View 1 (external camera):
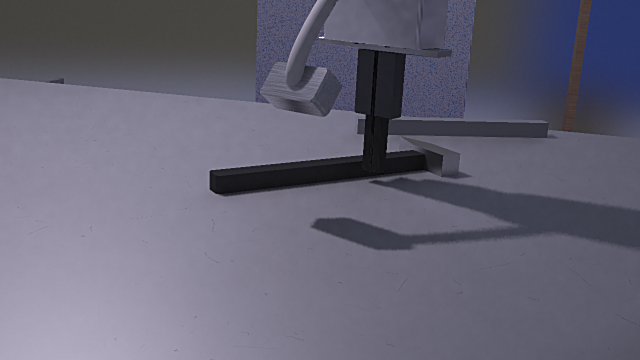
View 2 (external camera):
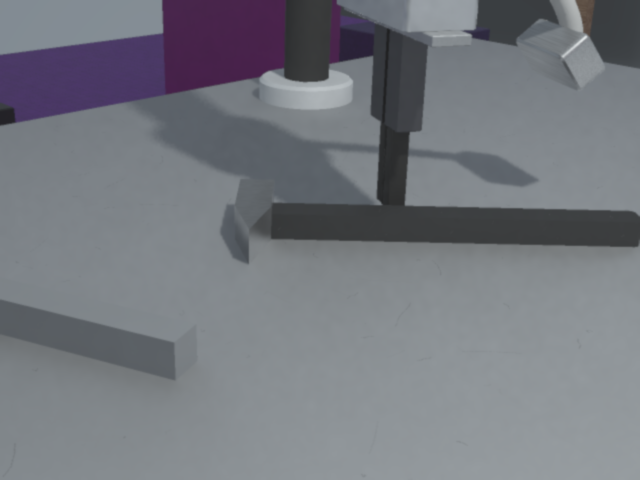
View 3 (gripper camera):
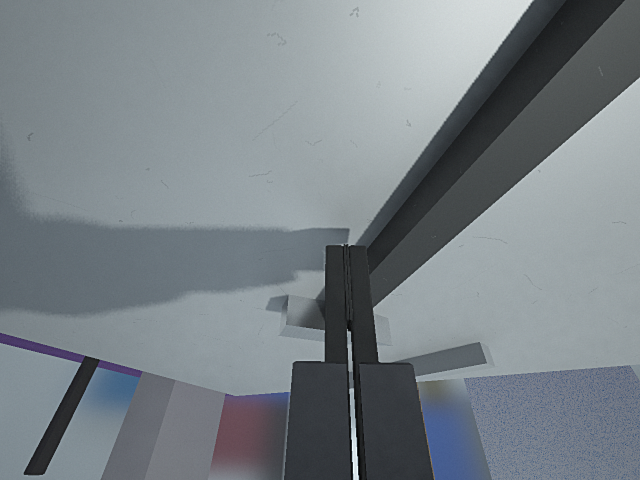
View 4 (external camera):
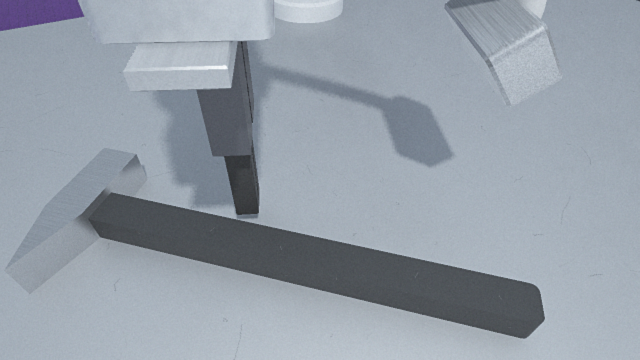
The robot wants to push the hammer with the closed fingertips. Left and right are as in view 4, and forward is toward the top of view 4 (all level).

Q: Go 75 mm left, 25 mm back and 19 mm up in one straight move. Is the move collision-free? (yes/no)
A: no
